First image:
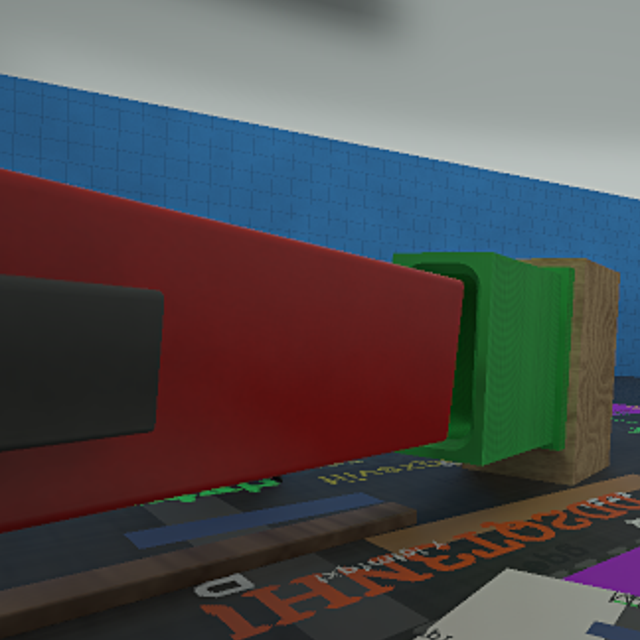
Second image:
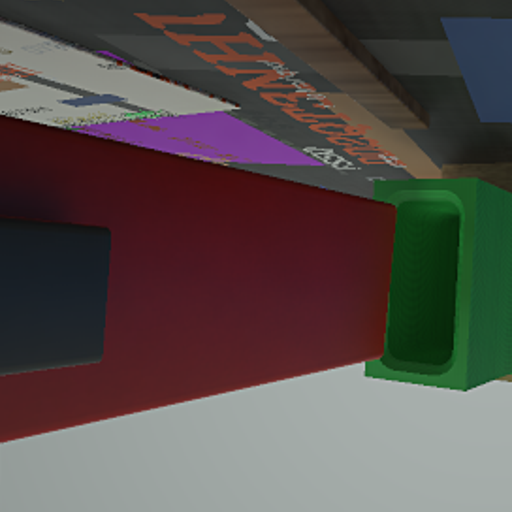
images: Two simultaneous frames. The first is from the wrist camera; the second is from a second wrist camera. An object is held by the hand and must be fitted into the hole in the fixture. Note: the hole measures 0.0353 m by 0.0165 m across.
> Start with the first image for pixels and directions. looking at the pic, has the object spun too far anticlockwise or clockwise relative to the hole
clockwise
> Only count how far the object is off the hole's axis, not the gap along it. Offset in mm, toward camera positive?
6.0 mm
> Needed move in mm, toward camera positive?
-6.0 mm
